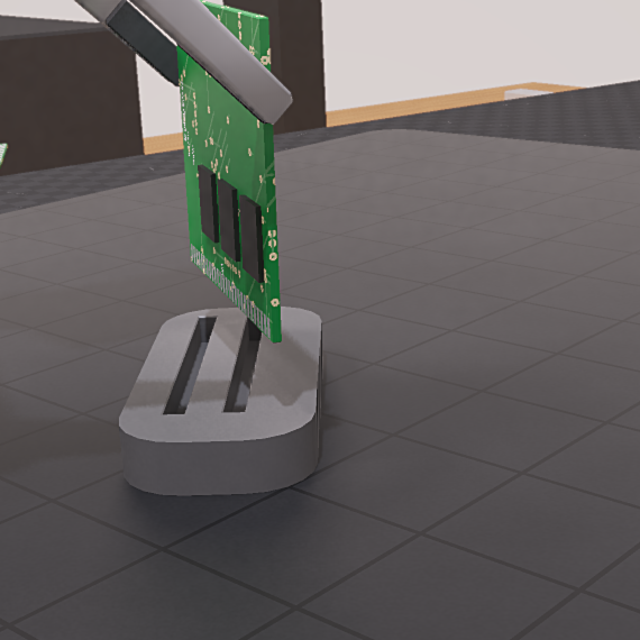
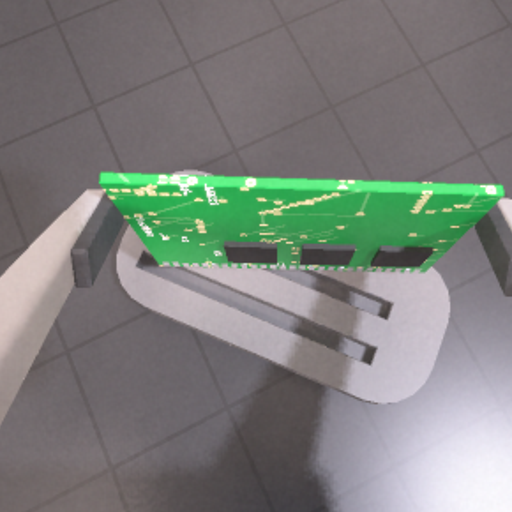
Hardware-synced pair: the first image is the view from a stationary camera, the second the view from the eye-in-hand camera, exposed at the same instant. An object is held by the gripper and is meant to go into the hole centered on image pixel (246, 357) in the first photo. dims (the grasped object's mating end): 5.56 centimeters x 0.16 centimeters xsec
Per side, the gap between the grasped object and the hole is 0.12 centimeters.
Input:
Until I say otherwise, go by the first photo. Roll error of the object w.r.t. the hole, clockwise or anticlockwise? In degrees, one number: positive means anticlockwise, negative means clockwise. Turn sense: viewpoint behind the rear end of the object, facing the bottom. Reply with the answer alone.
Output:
21
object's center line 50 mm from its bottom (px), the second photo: x=302, y=192
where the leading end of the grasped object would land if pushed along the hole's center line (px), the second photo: x=293, y=278
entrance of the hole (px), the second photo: x=272, y=263
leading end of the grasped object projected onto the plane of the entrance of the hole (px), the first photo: x=236, y=368
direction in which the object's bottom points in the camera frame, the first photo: [0.03, 0.94, 0.34]
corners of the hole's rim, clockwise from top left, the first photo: x=247, y=314, x=265, y=314, x=244, y=411, x=222, y=412
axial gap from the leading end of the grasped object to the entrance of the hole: 14.3 mm
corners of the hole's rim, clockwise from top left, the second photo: x=163, y=209, x=393, y=303, x=387, y=319, x=156, y=224
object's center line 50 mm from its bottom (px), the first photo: x=216, y=27
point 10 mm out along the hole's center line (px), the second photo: x=271, y=253
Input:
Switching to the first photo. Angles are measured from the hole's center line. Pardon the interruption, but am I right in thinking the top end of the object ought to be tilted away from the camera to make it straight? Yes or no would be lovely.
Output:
Yes
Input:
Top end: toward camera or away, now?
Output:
toward
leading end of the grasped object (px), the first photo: x=231, y=297
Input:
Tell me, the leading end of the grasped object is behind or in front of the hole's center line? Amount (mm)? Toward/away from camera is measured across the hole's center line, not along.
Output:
in front, 5.7 mm
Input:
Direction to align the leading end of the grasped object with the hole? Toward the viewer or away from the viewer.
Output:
away
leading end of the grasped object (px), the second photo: x=293, y=265
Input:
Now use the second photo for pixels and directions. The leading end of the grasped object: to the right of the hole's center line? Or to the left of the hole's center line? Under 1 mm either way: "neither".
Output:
right
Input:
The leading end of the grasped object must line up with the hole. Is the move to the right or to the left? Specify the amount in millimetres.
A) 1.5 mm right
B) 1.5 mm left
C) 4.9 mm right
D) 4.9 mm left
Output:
D
